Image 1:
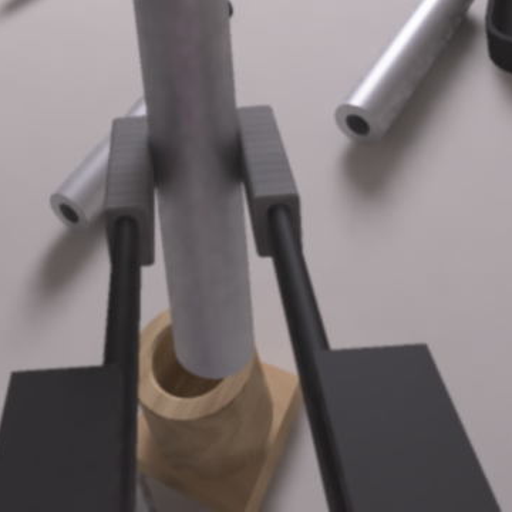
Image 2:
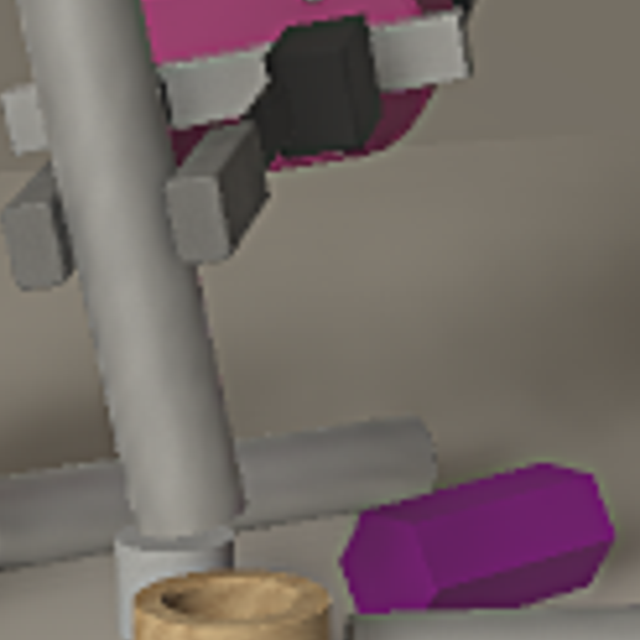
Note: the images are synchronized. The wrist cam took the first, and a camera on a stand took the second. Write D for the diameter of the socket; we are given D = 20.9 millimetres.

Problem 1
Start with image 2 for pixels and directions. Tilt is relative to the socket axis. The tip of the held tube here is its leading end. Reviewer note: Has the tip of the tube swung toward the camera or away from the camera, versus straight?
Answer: The tip has swung 4° away from the camera.
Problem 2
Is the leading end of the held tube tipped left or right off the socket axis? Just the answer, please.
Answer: right
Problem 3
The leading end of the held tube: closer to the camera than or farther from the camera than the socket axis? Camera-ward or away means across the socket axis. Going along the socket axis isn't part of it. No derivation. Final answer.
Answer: farther
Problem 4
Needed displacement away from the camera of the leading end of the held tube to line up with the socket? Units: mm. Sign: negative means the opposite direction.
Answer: -8.8
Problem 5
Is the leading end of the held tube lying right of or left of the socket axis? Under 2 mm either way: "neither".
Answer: left
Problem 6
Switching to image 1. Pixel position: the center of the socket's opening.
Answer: (190, 355)
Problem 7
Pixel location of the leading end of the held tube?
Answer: (214, 343)
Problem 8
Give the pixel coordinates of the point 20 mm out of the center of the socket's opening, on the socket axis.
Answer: (170, 299)
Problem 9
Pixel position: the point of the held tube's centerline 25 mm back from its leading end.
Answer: (205, 255)
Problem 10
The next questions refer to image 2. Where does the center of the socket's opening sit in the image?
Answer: (230, 597)
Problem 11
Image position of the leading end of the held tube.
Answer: (190, 515)
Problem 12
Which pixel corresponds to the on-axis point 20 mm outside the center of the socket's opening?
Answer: (229, 478)
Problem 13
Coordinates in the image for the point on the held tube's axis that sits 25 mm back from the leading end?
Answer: (159, 371)
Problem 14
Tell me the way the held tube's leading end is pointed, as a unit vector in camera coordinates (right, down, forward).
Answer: [0.22, 0.87, 0.44]
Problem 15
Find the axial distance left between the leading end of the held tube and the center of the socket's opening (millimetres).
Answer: 11.6
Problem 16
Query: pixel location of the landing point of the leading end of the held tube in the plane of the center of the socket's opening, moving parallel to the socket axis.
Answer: (192, 582)
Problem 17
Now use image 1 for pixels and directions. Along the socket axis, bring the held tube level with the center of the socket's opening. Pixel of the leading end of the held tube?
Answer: (225, 376)
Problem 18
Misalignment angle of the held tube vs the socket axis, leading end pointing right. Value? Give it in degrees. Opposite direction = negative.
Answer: -11
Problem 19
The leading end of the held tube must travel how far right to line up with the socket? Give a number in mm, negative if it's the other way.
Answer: -6.3
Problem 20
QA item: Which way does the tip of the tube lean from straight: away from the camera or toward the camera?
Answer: The tip leans 4° toward the camera.
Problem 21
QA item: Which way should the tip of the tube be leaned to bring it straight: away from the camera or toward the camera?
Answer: The tip should be leaned 4° away from the camera.
